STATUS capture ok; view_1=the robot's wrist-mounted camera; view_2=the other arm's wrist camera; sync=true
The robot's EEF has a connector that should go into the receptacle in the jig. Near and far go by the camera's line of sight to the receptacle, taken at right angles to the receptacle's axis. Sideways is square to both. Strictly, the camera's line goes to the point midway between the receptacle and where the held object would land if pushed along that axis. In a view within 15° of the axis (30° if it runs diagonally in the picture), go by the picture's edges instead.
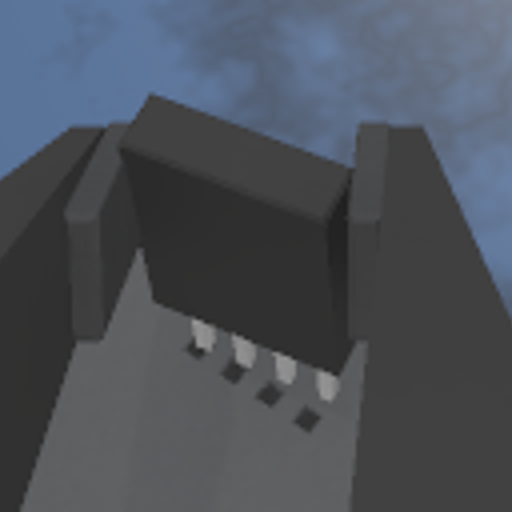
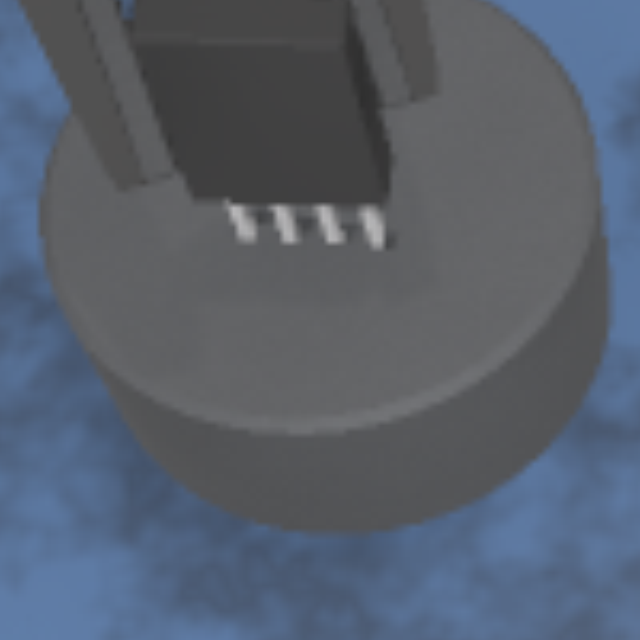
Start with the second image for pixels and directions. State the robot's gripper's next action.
Roll the connector 11 degrees clockwise, as seen from its upper end. Move the connector 1.1 mm right and 1.0 mm away from the camera. Then guide it straight in.
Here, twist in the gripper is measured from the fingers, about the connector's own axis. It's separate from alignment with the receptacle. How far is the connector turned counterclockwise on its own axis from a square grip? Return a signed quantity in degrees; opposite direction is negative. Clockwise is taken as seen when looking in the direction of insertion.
-23
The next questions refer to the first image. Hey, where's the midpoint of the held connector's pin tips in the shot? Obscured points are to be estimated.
(267, 368)
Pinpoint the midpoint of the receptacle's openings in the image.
(251, 382)
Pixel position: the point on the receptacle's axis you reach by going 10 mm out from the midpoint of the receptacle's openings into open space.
(241, 319)
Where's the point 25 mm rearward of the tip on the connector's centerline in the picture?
(241, 194)
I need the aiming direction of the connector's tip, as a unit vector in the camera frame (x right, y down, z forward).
[0.00, 0.66, 0.75]
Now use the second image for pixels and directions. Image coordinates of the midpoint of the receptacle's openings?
(324, 226)
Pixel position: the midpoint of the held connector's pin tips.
(313, 237)
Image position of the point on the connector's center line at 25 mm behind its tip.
(252, 56)
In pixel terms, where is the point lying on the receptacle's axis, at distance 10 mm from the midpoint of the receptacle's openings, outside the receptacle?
(302, 159)
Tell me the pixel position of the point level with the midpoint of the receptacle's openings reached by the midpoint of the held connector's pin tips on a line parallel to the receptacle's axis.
(314, 240)
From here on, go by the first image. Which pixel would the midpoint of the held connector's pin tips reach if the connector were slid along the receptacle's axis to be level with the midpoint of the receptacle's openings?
(267, 370)
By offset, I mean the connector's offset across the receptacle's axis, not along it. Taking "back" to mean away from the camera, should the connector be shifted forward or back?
forward
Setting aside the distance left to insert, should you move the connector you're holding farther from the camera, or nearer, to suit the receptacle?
Nearer
